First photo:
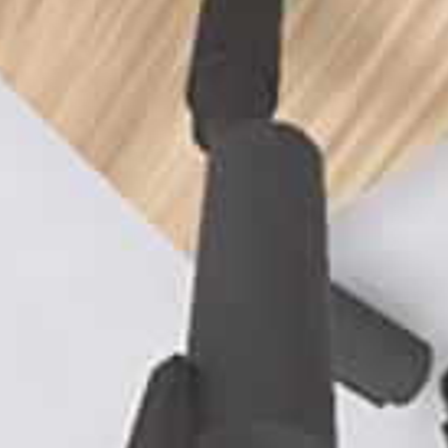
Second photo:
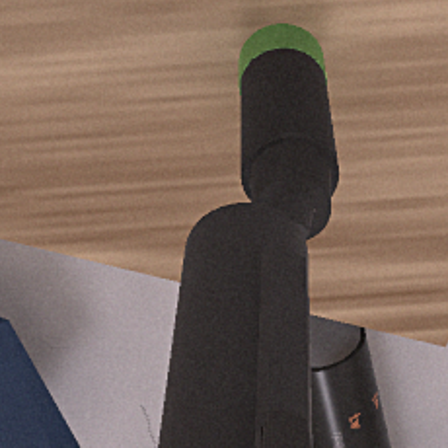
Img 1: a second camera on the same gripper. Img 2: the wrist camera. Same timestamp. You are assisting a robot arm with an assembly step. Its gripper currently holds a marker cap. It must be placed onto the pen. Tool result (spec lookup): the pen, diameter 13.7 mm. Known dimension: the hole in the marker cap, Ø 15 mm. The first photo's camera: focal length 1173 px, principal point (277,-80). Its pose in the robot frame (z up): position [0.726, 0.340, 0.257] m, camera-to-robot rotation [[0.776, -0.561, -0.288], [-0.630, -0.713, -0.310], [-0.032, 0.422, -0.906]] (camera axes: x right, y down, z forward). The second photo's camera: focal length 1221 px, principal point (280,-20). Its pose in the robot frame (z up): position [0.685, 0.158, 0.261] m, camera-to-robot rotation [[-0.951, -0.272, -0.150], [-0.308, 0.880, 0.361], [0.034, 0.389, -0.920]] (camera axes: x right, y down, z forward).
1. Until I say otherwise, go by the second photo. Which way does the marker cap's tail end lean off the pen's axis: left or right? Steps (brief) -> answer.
Leading end at (246,253)
30 mm back along its center line: (238,397)
If it were straight, that would be at (248,397)
The difference has a component of 10.3 px left
At about 8.07 px/mm, that's 10.3 / 8.07 = 1.3 mm
Its tail end leans asin(1.3 / 30) = 2° that way, so its leading end points right
=> left
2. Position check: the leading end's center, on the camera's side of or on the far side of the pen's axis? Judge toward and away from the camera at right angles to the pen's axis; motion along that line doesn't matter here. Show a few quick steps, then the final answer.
The second photo: leading end at (246,253), pen at (294,234)
The first photo: leading end at (265,169), pen at (224,155)
Let g be the gap along the axis, d the offset away from the second photo's camera, and s the offset to the right in the second photo
s ≈ -7.4 mm
In the second photo it looks 2.2 mm out along the axis: 0.57 g + 0.82 d + 0.03 s = 2.2
In the first photo it looks 1.4 mm out along the axis: 0.59 g - 0.33 d + 0.73 s = 1.4
Solving: g = 9.5 mm, d = -3.6 mm
=> camera's side
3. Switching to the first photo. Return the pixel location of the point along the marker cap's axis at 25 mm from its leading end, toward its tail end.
(262,280)
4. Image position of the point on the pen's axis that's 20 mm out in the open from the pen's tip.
(214,238)
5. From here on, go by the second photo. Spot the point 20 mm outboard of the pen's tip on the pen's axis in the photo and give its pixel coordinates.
(301,317)
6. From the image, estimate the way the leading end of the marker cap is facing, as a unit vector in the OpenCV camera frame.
[0.01, -0.39, 0.92]
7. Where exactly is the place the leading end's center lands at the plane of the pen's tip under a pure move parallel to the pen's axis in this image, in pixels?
(245,217)
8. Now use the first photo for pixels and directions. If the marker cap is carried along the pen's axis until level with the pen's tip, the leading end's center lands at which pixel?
(267,132)
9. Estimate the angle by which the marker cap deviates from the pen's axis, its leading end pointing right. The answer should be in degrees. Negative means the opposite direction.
-1
